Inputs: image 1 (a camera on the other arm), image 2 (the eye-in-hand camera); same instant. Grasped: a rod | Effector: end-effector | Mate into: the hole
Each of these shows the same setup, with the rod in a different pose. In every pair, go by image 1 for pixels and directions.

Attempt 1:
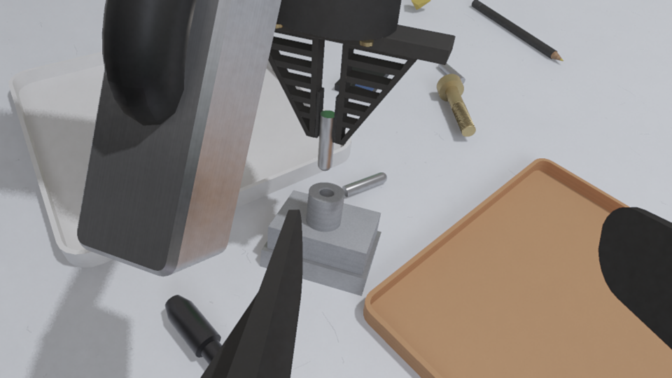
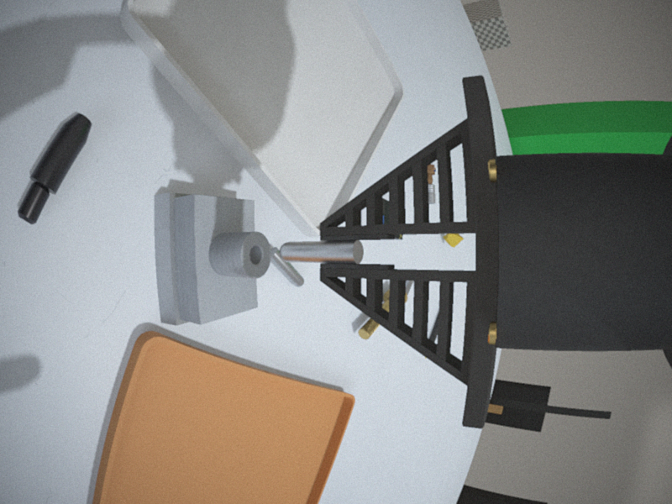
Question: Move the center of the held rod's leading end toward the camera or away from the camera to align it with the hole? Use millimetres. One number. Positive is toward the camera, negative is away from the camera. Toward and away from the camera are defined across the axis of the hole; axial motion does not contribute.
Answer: -3.5

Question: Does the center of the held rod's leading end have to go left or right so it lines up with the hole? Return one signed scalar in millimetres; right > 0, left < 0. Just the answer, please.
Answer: 2.4

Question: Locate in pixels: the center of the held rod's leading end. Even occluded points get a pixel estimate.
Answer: (324, 169)

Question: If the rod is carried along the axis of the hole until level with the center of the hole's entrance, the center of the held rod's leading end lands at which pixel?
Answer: (321, 195)

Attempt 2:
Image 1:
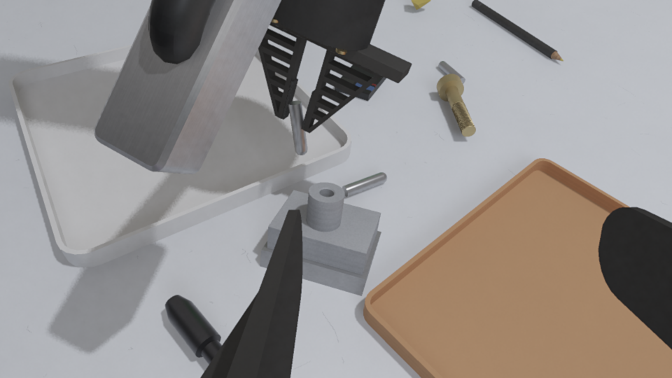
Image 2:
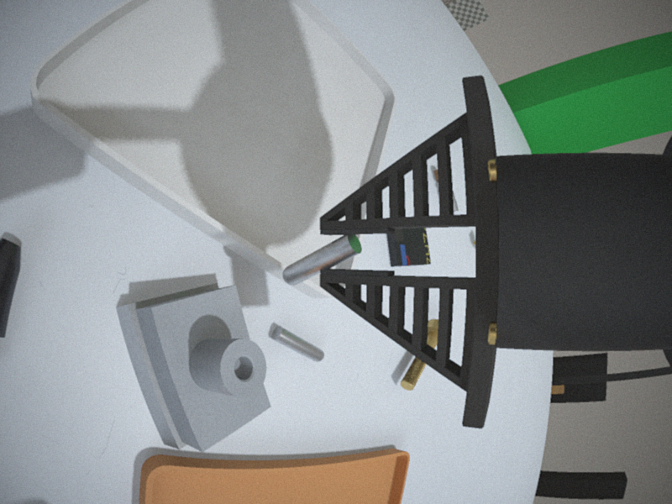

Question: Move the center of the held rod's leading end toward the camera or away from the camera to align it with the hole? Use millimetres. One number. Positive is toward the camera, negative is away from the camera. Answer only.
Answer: 31.0

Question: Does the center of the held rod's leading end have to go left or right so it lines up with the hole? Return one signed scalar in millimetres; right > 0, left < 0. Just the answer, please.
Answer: 14.8

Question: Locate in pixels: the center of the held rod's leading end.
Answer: (302, 154)

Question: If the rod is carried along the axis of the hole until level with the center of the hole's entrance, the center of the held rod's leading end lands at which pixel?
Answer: (301, 158)

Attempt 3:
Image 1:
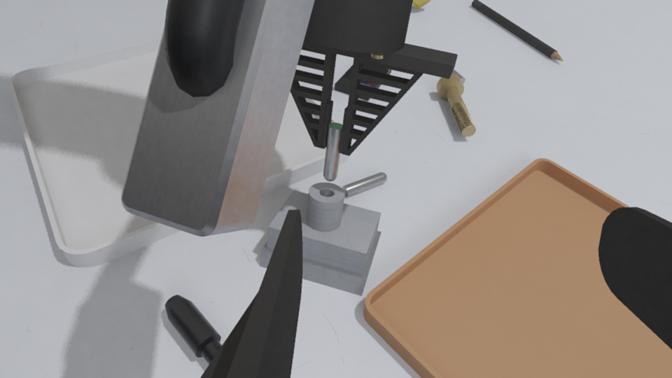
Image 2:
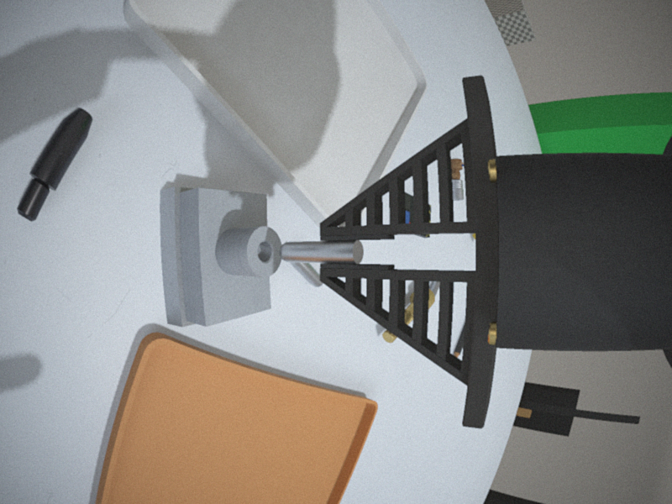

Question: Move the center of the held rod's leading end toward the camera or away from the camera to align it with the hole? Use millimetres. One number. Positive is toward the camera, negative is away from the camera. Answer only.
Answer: 1.9

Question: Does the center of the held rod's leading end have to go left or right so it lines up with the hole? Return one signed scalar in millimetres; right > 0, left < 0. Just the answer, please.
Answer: -0.6

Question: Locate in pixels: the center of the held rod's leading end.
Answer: (329, 180)

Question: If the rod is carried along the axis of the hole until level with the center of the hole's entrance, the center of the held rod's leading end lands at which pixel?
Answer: (328, 190)

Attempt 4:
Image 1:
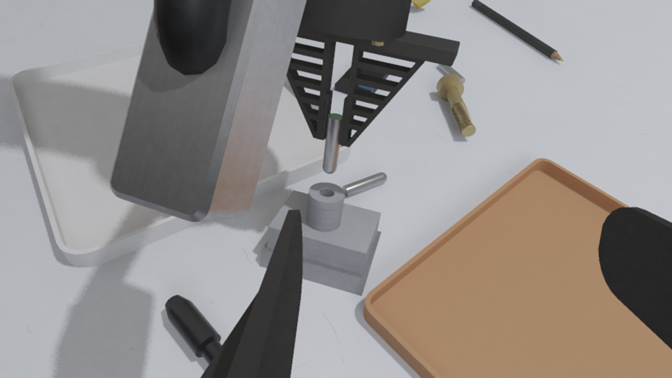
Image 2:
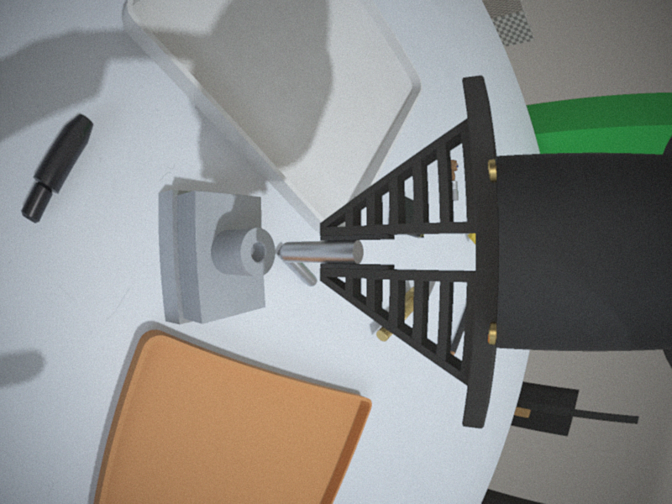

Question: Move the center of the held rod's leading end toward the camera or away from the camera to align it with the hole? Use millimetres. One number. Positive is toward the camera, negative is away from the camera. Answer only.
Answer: 0.0

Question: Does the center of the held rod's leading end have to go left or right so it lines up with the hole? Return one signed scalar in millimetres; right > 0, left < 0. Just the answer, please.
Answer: 0.1

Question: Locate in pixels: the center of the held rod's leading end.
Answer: (329, 172)

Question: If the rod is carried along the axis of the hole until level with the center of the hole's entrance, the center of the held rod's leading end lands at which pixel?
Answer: (326, 192)

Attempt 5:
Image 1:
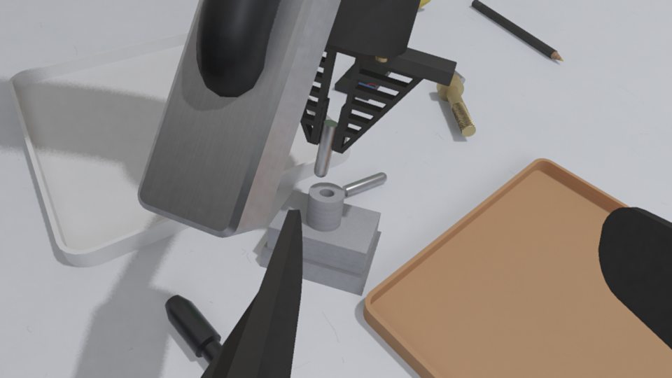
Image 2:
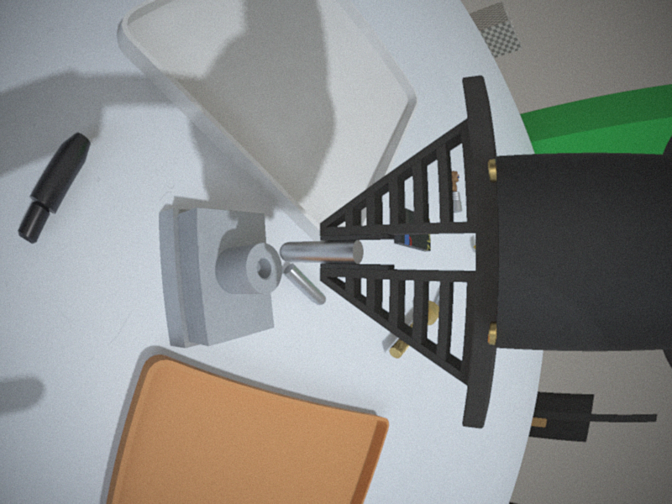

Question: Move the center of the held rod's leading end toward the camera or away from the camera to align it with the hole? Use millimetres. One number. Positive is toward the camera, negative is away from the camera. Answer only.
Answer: 3.5

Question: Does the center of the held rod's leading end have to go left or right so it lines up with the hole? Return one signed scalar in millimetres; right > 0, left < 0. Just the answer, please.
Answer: 4.4

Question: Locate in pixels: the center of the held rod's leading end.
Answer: (319, 176)

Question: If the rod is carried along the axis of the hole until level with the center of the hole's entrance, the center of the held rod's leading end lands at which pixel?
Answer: (318, 187)

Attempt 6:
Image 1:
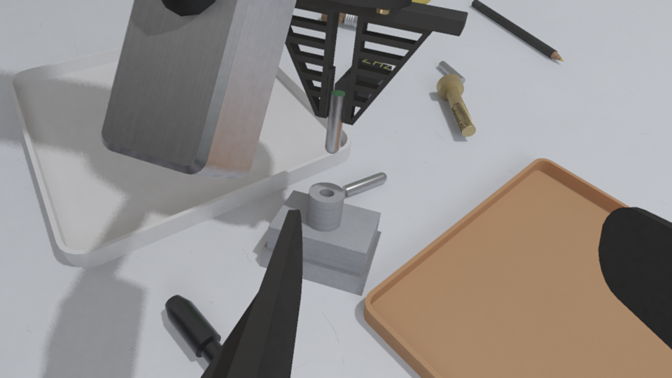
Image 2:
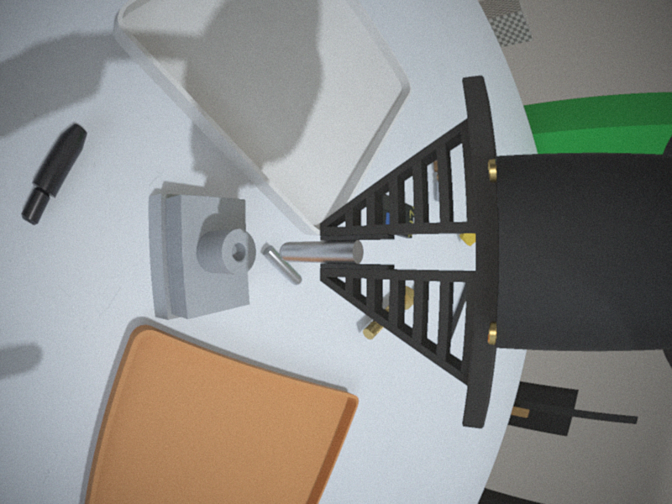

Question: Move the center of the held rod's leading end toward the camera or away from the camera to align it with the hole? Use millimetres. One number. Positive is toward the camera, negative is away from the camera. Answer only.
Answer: 0.0

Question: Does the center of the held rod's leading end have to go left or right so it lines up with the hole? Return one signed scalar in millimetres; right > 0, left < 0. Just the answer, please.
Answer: 0.0

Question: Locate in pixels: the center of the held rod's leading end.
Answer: (331, 152)

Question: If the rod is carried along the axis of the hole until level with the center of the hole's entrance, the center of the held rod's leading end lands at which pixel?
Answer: (326, 192)
